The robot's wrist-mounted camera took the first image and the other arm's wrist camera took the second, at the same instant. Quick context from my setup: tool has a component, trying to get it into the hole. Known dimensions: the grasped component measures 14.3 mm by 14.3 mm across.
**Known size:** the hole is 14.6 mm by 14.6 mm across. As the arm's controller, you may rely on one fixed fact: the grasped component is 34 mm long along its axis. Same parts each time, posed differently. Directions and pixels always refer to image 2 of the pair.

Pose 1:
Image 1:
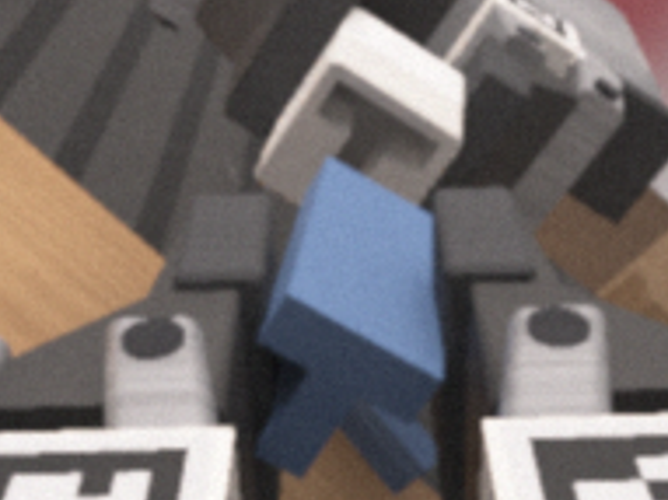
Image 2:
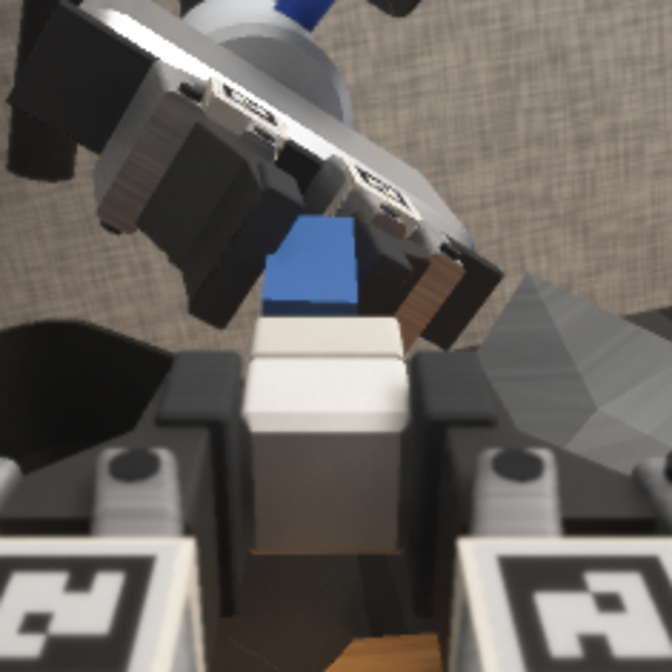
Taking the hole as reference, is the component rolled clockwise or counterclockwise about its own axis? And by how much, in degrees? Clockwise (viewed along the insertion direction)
Counterclockwise, 2°
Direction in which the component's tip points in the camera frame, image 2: [0.00, 0.47, -0.88]
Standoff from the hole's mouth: 1.57 cm

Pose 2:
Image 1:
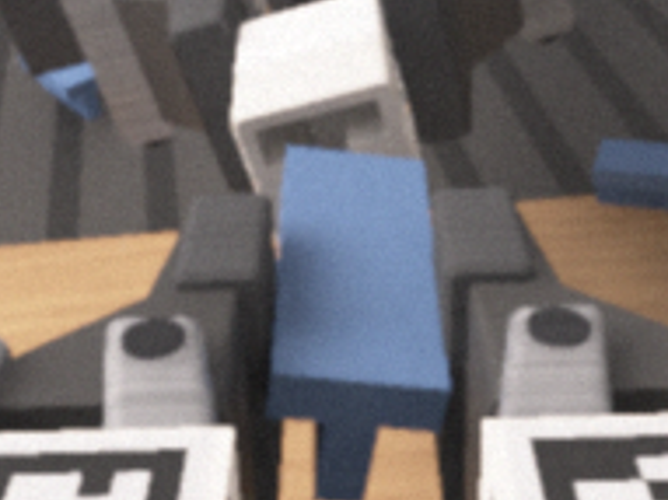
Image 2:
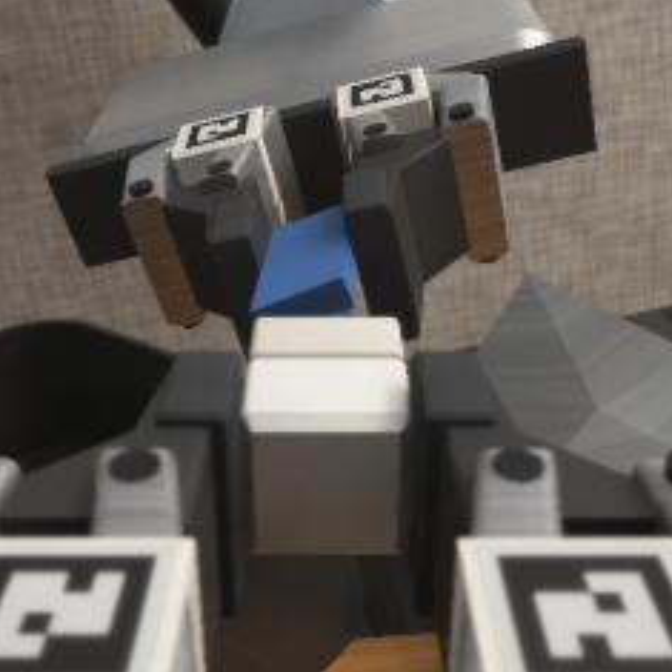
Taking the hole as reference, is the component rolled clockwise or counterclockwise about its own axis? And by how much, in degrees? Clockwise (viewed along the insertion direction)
Clockwise, 23°
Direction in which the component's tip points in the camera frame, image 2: [-0.04, 0.42, -0.90]
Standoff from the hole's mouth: 1.08 cm

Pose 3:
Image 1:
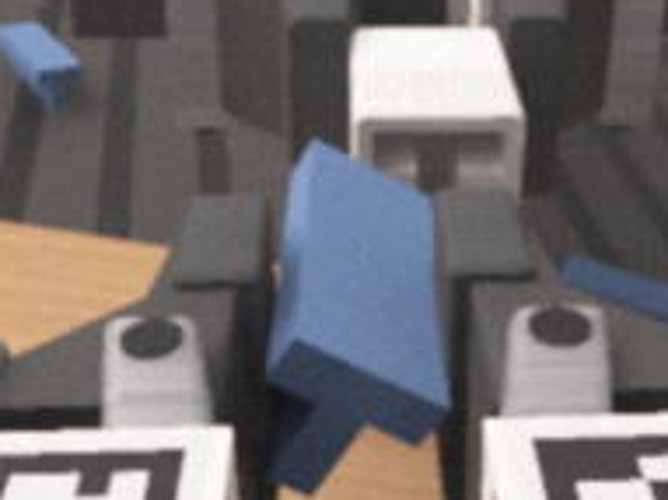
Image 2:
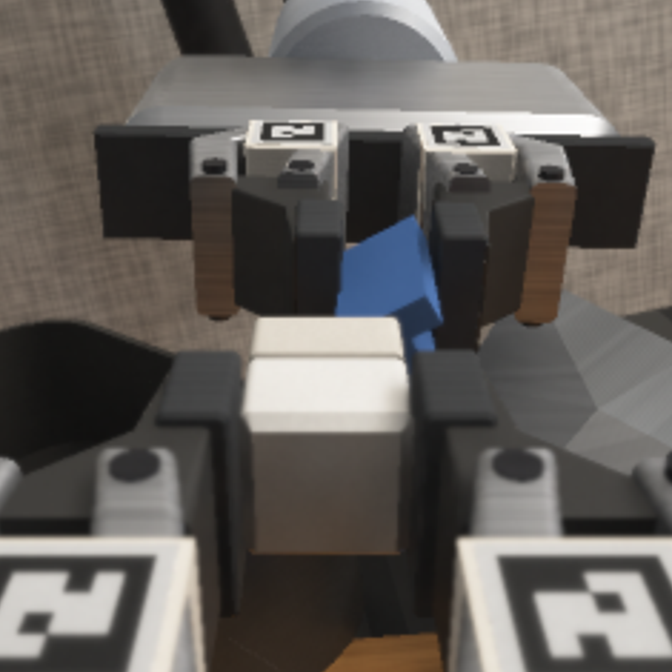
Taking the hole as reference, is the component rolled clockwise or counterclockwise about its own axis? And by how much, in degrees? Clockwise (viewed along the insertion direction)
Clockwise, 30°
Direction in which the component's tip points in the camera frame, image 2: [-0.03, 0.42, -0.91]
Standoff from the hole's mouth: 0.62 cm

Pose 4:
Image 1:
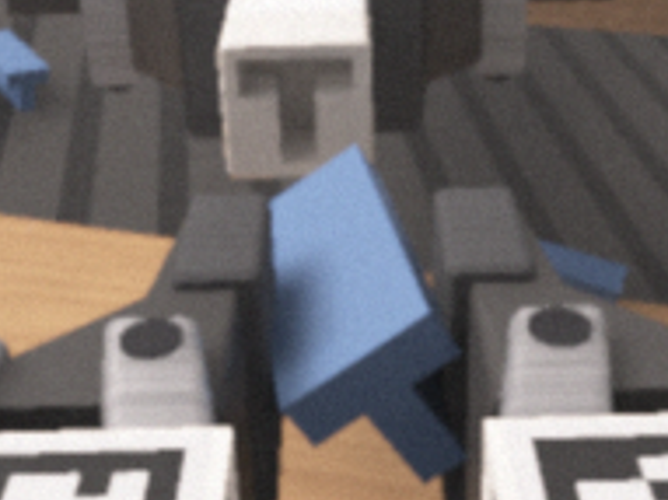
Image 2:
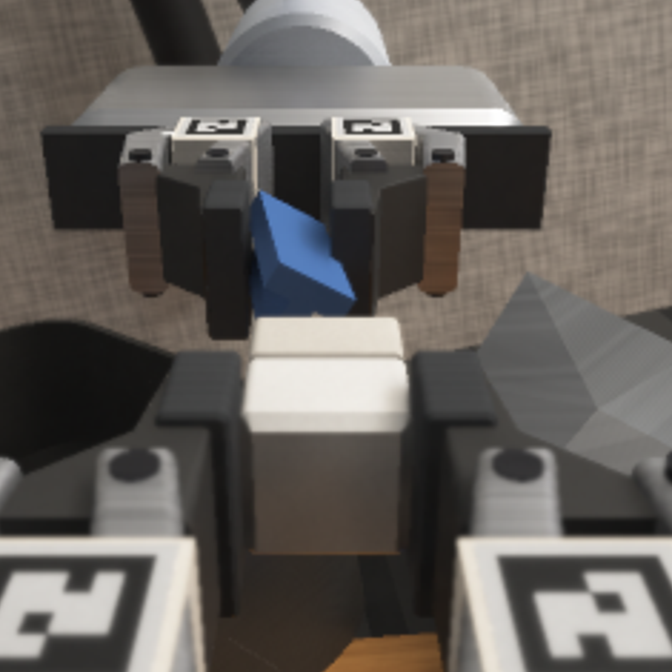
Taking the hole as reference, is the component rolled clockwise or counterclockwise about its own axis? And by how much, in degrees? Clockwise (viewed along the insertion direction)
Counterclockwise, 32°
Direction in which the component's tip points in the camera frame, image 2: [0.16, 0.45, -0.88]
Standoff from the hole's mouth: 2.54 cm

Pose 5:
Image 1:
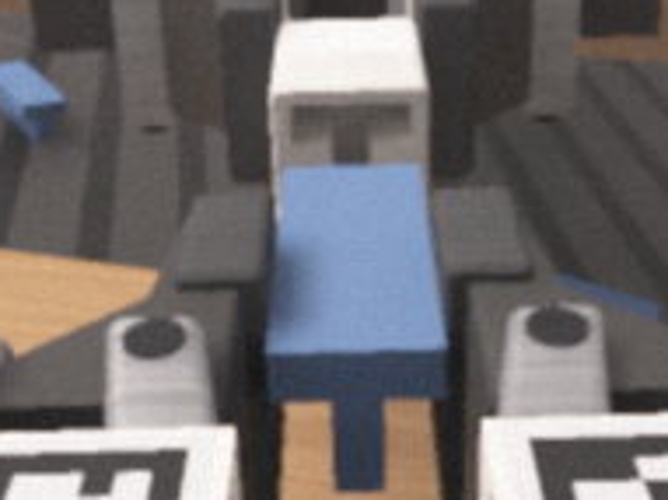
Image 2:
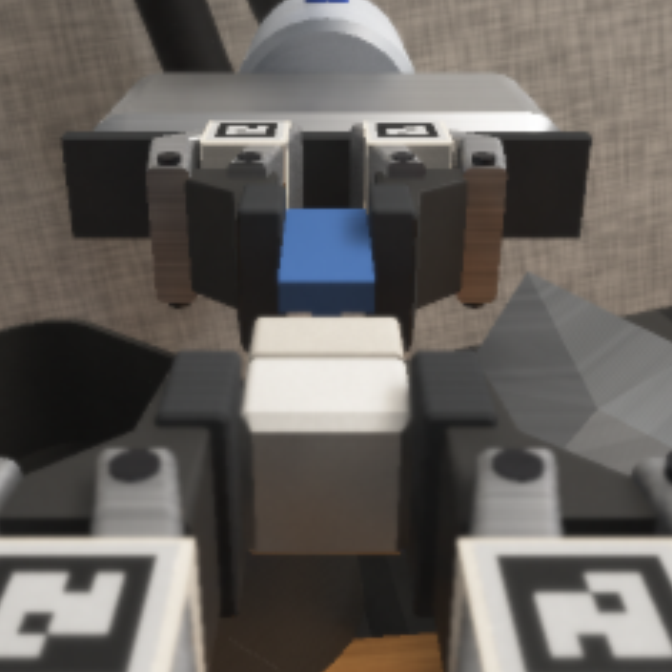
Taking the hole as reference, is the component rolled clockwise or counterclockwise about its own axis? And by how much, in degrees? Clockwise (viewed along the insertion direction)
0°
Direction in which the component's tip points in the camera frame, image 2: [0.00, 0.42, -0.91]
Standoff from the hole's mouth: 1.67 cm
